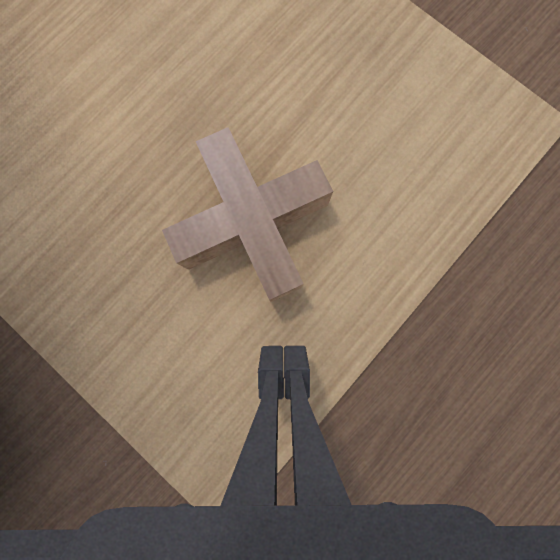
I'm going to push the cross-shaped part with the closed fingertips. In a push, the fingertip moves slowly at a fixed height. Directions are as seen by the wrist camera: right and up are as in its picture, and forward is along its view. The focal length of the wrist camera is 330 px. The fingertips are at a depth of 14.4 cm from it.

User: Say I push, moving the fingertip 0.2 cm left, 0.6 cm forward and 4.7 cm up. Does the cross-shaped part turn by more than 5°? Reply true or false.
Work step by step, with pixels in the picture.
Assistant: The push goes from (283, 359) to (278, 252).
In the picture, it goes mostly up.
The center of mass is at (250, 217).
The push's line passes right of the center of mass.
Pushing up, right of the center of mass, turns it counterclockwise.
Answer: true
